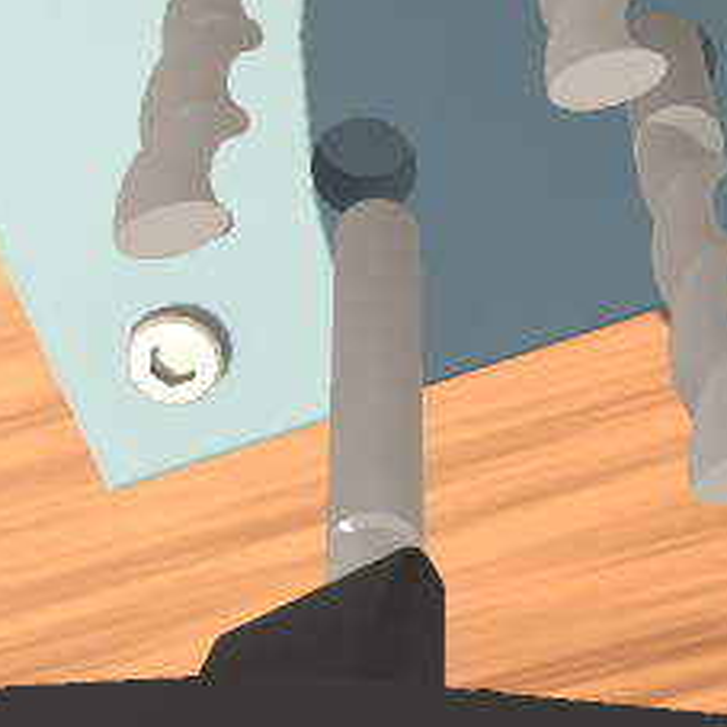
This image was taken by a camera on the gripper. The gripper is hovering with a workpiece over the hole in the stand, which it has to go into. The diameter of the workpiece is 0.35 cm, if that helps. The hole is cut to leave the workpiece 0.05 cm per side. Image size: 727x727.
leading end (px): [377, 232]
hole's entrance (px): [363, 168]
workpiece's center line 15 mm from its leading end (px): [376, 429]
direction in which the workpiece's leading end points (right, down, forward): [-0.03, -0.62, 0.79]
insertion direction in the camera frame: [-0.02, -0.51, 0.86]
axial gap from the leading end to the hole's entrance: 4.4 mm
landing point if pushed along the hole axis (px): [379, 193]
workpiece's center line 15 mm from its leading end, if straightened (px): [370, 382]
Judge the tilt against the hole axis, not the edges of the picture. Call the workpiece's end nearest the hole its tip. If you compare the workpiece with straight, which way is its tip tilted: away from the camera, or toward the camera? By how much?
Toward the camera, 7 degrees
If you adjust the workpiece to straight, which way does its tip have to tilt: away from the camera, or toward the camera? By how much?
Away from the camera, 7 degrees
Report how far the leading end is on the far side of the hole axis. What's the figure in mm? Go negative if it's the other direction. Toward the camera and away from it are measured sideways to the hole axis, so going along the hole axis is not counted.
1.1
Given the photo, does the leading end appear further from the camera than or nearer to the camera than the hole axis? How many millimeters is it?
further, 1.1 mm
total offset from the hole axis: 1.3 mm
